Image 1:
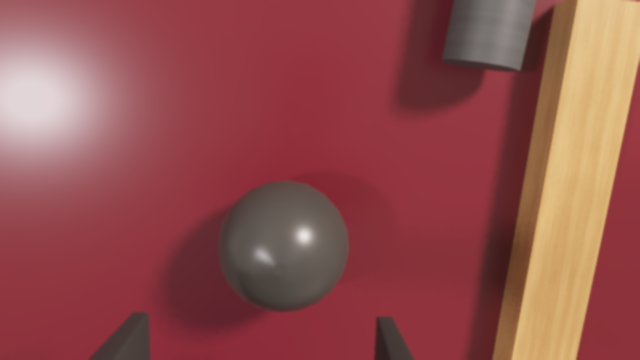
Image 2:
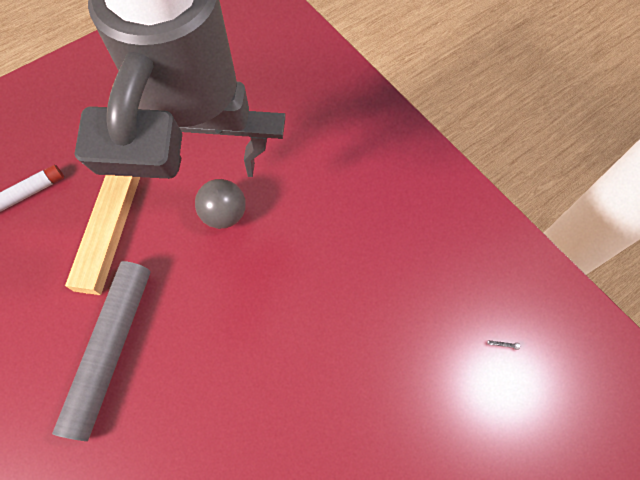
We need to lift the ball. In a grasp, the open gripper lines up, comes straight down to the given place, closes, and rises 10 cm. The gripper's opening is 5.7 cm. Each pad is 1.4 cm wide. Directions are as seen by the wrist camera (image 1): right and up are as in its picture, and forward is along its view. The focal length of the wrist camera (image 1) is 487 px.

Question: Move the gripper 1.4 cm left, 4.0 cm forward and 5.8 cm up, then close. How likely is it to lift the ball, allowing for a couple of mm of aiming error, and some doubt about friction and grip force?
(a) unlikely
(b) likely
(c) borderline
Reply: a
